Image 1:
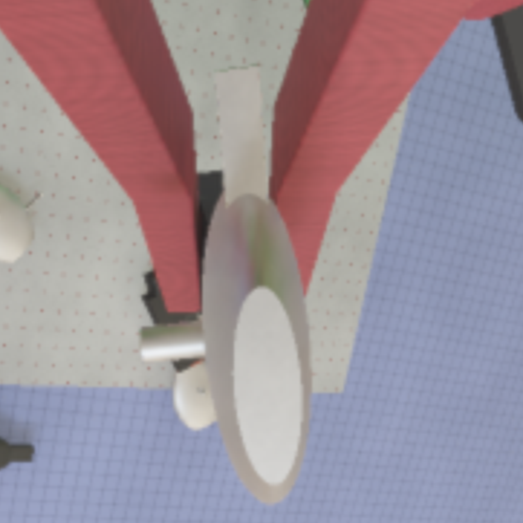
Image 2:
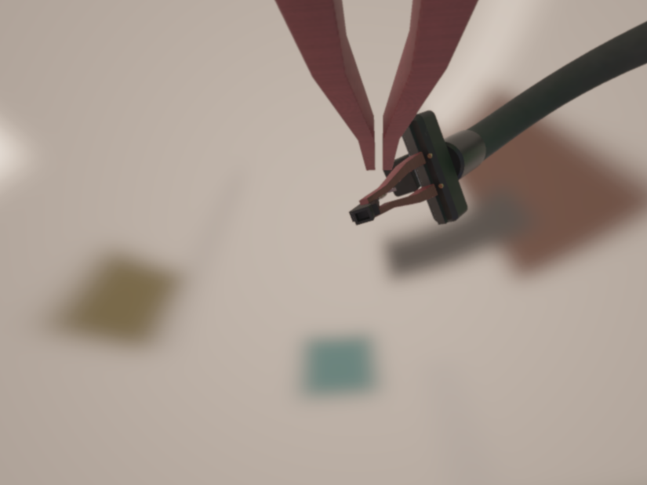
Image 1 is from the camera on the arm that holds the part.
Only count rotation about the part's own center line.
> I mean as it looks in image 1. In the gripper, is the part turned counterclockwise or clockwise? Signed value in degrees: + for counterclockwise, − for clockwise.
4
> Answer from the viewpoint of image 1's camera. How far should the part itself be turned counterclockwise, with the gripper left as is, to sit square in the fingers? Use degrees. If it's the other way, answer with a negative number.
-4
